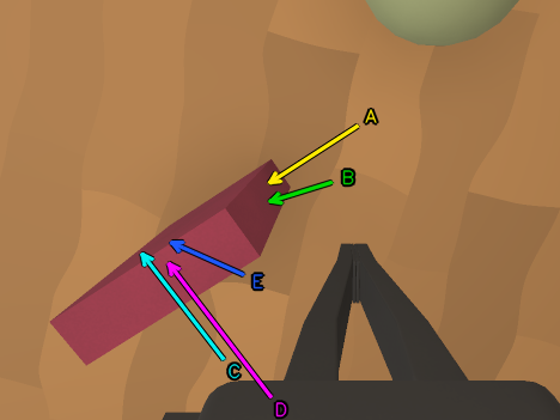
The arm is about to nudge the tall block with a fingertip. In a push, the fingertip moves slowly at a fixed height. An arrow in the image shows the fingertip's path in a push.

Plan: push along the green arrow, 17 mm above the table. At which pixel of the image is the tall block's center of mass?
(201, 236)

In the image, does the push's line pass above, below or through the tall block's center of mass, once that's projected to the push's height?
Through it

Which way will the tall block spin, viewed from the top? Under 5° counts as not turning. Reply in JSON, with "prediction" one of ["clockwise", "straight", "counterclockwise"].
{"prediction": "straight"}
